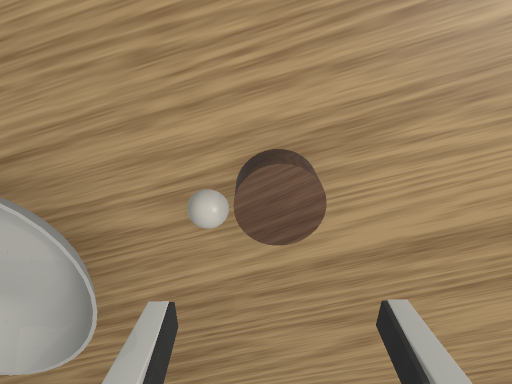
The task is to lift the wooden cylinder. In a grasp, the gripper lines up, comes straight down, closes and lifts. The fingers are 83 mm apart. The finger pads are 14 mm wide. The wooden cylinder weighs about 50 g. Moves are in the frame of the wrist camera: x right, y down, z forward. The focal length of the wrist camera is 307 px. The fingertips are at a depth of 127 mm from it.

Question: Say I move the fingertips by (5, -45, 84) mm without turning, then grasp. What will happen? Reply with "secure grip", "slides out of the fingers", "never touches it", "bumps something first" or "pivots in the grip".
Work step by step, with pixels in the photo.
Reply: Open fingertips: (216, 199) and (337, 198)
Their height above the table: 17 mm
Way in: clear.
The fingers overlap it by 12 mm from their tips.
Width at the pads: 59 mm
Once gripped, the pads press on it head-on.
Weight: about 50 g
Center of mass: (278, 197), 1 mm horizontally from the middle of where it's gripped
The pads can hold that.
Answer: secure grip
